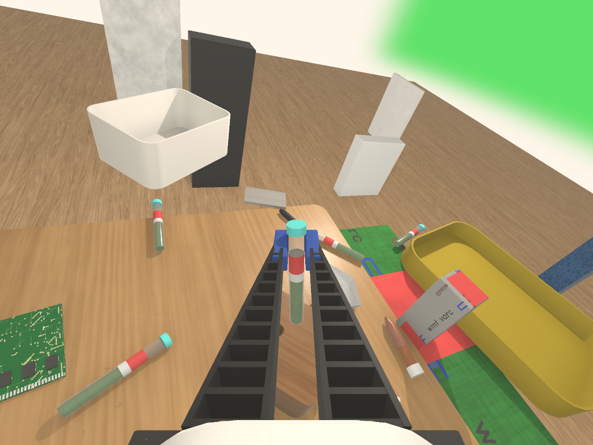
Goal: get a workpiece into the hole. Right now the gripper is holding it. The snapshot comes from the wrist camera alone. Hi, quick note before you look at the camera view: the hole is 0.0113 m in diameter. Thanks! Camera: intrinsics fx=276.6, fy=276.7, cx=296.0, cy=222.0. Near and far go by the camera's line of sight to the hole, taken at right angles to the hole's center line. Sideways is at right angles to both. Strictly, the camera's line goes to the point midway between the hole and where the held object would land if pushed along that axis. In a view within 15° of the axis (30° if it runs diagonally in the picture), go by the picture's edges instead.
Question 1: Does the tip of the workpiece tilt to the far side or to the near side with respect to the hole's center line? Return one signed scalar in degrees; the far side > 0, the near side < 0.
-10
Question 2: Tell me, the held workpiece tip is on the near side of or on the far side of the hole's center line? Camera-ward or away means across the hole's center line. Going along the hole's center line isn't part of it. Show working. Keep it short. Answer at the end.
Tip at (296, 320), hole at (277, 329)
Gap along the axis ≈ 45.9 mm
Pushed straight in, it lands at (283, 345)
Its miss has a component of 11.2 px to the near side
Scale that way ≈ 1.08 px/mm
Offset = 11.2 / 1.08 = 10.4 mm
=> near side
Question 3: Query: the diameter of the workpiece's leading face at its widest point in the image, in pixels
12 px
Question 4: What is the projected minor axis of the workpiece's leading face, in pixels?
10 px
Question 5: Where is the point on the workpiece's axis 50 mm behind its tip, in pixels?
(296, 267)
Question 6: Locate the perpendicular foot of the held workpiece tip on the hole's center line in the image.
(289, 303)
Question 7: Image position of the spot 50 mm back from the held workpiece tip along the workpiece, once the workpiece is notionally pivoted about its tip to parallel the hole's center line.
(315, 283)
